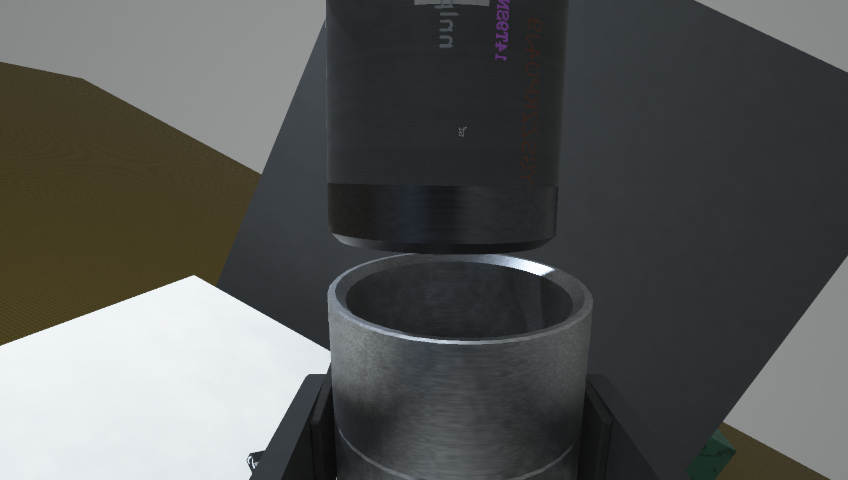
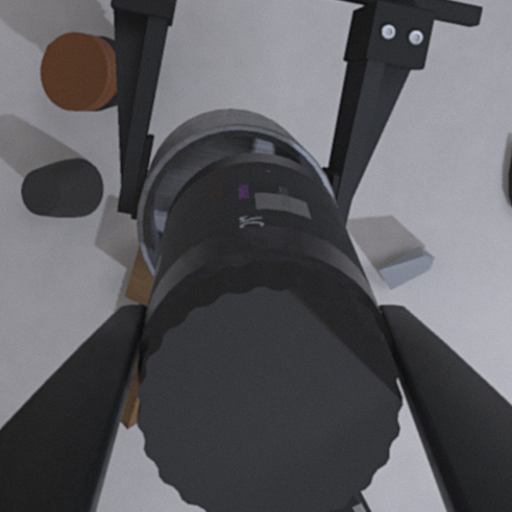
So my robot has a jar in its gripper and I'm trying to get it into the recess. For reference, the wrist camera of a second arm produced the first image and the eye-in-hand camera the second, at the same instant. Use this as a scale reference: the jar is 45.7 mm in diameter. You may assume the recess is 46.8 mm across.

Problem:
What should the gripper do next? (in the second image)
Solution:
Tilt the jar's back end 2 degrees right and 6 degrees up in the image, pivoting on its leading end. Move the jar 3.4 mm left and 1.3 mm up in the image. Then push it straight in.
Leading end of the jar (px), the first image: [440, 238]
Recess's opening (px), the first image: [457, 283]
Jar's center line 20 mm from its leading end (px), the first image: [443, 139]
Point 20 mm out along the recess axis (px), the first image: [459, 189]
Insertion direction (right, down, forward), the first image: [0.00, 0.97, 0.24]
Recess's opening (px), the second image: [238, 224]
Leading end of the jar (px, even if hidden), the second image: [253, 237]
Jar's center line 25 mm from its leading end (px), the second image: [256, 273]
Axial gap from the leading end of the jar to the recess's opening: 9.7 mm
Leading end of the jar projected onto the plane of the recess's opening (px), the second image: [250, 229]
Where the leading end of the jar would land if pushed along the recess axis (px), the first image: [440, 283]
